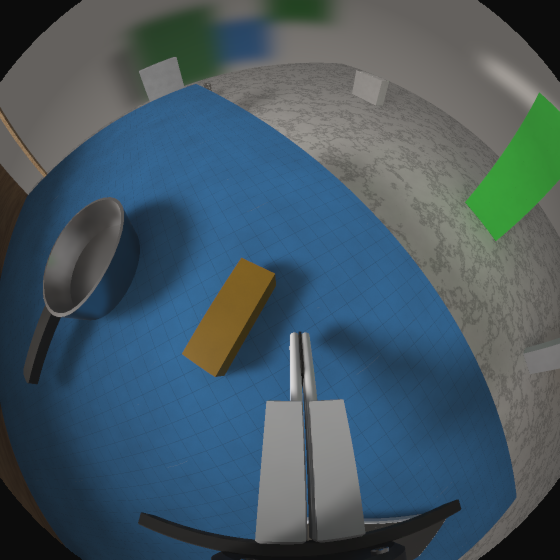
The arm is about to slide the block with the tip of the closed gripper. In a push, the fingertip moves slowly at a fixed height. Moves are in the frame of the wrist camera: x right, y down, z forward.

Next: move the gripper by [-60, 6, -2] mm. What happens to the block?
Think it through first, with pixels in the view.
The push goes from [299, 340] to [209, 347].
In the view, it goes mostly left.
The center of mass is at [231, 317].
The push's line passes below the center of mass.
Pushing left, below the center of mass, turns it clockwise.
Answer: It slides, and turns clockwise by about 25° (seen from above).

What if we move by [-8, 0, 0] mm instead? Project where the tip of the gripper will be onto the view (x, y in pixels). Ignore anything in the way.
[287, 340]

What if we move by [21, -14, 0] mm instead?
[330, 317]

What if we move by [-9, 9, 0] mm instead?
[285, 352]

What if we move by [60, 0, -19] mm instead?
[395, 342]

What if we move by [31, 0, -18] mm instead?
[353, 346]
